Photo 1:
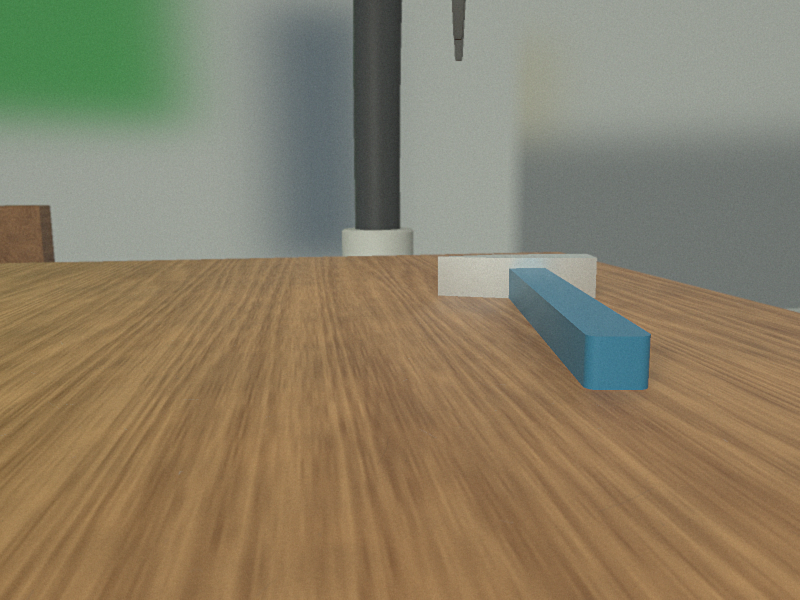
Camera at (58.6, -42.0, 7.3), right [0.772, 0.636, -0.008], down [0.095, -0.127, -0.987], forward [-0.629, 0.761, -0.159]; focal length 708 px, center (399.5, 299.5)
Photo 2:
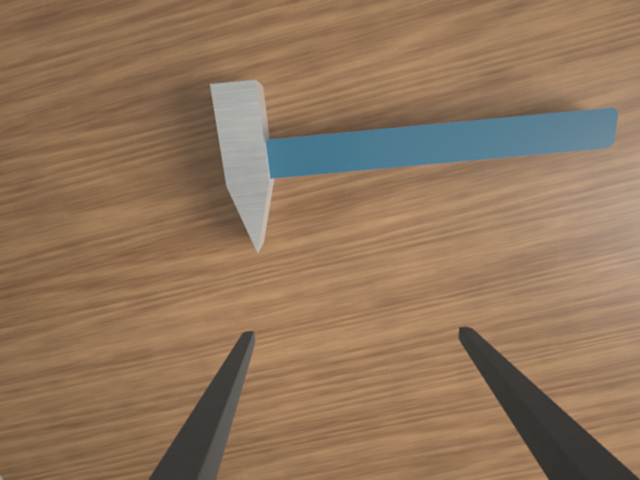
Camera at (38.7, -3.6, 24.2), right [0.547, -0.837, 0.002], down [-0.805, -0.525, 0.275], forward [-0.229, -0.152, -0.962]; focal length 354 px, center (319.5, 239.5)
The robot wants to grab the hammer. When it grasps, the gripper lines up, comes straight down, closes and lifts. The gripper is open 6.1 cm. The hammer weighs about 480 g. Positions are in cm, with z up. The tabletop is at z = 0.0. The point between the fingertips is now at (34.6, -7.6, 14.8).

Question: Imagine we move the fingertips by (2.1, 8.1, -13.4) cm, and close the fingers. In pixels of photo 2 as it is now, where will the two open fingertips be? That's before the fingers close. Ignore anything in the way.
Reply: (195, 130) and (294, 127)

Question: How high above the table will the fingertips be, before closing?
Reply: 1.4 cm

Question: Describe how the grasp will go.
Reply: It's held firmly, and lifts cleanly.
